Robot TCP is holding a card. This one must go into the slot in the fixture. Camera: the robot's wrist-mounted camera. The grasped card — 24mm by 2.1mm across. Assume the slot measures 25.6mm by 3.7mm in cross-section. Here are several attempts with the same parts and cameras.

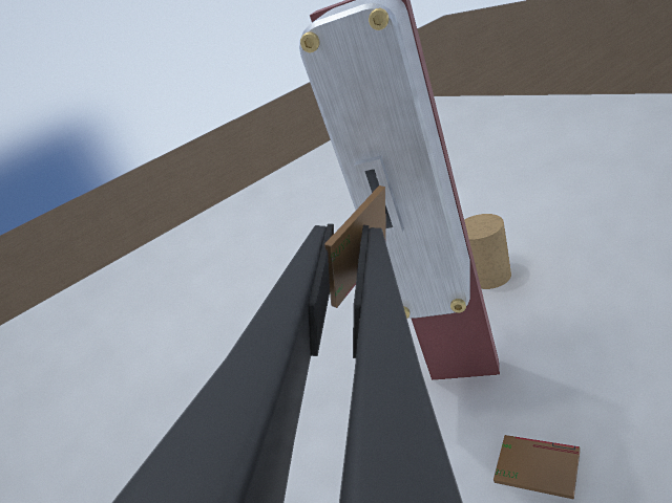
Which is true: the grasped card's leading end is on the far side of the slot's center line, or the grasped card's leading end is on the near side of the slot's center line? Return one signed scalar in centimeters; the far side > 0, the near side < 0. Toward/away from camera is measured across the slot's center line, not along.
-1.15
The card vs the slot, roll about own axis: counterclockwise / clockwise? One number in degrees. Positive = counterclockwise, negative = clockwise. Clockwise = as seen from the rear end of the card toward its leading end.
-18
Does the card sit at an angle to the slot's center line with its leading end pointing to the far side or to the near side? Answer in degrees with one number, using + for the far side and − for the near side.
-12
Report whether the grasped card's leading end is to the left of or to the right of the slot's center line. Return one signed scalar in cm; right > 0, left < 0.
+0.30
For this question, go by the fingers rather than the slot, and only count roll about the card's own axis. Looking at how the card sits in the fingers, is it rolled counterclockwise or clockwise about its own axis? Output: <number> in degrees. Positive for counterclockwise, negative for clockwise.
+2

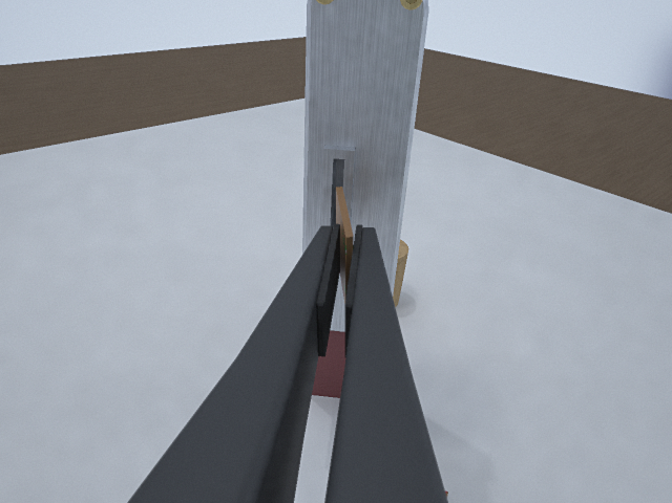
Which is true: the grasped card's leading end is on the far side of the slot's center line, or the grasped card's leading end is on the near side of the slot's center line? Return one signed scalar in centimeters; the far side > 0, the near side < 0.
+0.46
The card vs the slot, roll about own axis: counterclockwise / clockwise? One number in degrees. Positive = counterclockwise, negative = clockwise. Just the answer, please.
+3
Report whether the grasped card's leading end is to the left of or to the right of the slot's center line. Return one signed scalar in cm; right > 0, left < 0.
+0.25
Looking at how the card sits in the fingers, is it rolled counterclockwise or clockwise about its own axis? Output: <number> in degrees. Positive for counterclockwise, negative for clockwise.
0
